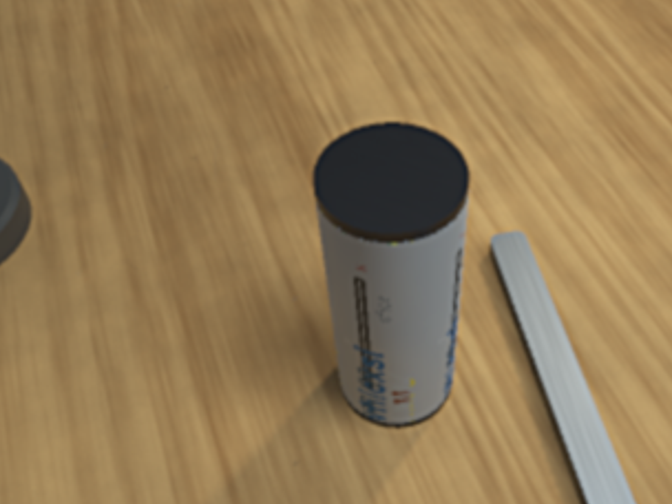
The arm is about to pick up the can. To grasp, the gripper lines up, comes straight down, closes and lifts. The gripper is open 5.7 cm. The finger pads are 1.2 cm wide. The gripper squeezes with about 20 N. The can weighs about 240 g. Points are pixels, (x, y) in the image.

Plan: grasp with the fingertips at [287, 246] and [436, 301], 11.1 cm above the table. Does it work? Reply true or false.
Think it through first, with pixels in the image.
Way in: clear.
The fingers overlap it by 2.3 cm from their tips.
They meet a corner or a slope.
That's too steep for friction to hold.
Answer: false
